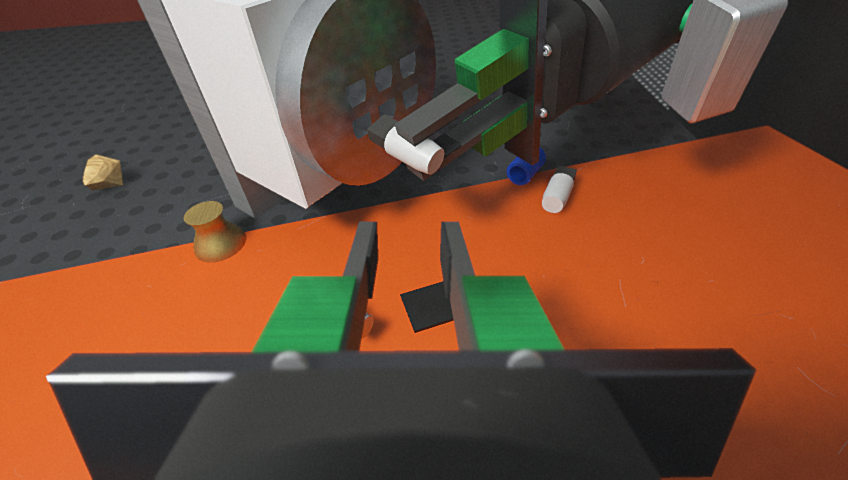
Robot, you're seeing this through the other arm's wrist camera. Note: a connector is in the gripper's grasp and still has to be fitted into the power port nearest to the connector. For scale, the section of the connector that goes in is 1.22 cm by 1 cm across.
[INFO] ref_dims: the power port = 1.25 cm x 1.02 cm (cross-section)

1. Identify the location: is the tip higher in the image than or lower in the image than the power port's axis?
Higher
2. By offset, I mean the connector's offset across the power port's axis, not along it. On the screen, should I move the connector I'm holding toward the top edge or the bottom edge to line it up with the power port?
bottom
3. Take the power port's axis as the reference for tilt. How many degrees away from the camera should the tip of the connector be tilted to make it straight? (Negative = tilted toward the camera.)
5°
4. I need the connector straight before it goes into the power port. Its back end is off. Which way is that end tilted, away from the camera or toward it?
Away from the camera.
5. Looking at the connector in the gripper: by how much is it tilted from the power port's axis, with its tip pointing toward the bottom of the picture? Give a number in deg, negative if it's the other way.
-8
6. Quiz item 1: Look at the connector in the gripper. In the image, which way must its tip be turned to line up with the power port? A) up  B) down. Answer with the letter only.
B
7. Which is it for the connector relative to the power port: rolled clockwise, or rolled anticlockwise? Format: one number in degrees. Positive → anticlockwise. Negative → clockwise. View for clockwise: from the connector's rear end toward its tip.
12
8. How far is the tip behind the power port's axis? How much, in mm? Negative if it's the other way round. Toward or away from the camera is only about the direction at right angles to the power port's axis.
1.0
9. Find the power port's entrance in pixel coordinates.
(362, 126)
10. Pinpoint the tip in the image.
(376, 129)
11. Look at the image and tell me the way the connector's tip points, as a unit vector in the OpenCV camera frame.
[-0.78, -0.51, 0.37]
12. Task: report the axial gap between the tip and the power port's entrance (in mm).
8.2
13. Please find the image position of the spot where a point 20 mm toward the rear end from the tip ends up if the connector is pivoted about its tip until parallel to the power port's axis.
(409, 140)
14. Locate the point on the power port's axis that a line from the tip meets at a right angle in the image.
(374, 130)
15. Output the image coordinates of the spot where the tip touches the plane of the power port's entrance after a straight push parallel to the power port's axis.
(364, 124)
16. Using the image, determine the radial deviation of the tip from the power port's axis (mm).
1.4
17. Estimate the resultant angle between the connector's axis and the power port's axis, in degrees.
9
